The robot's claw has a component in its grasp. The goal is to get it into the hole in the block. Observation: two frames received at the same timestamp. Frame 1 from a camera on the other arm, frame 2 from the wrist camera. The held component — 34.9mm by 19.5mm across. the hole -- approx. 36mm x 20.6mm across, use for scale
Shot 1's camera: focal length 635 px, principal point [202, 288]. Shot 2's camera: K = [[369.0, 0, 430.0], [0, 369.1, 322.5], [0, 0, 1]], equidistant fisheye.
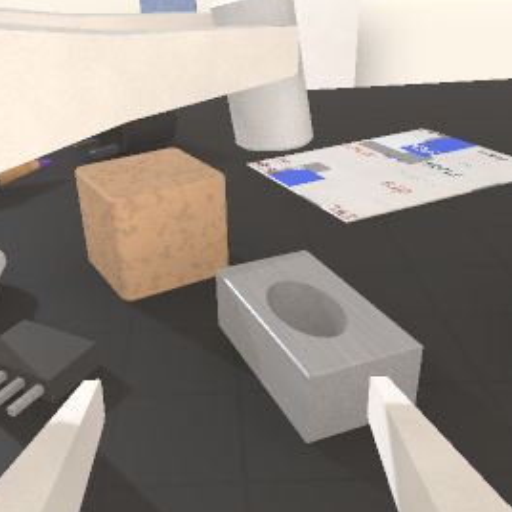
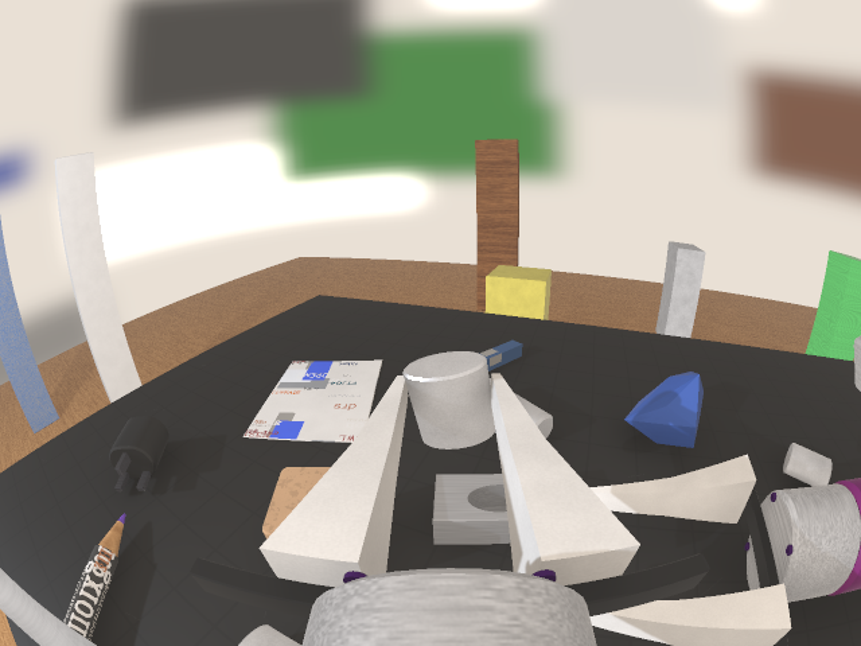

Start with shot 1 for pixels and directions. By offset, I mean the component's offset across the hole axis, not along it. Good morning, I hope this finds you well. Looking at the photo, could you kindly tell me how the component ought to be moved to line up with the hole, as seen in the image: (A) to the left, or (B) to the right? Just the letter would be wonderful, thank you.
B

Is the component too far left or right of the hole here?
left

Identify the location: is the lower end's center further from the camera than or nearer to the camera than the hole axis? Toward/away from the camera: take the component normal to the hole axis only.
Further

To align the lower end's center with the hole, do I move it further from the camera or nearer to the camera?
Nearer

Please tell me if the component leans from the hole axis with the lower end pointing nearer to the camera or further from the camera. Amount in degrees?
5° nearer

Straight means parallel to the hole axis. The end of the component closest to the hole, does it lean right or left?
It leans right.
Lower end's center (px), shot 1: [273, 141]
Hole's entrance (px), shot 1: [305, 307]
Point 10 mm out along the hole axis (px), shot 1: [306, 278]
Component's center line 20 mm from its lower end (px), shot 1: [262, 74]
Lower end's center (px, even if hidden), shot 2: [459, 434]
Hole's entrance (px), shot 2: [500, 497]
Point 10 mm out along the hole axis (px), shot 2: [501, 485]
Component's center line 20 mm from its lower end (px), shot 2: [452, 403]
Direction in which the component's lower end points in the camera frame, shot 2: [0.19, 0.87, 0.45]
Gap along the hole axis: 46 mm
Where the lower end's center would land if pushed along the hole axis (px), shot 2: [458, 498]
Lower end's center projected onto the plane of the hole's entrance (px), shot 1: [273, 275]

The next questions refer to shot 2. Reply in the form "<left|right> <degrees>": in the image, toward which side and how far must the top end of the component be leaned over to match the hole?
right 8

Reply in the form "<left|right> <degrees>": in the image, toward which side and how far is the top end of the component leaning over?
left 8
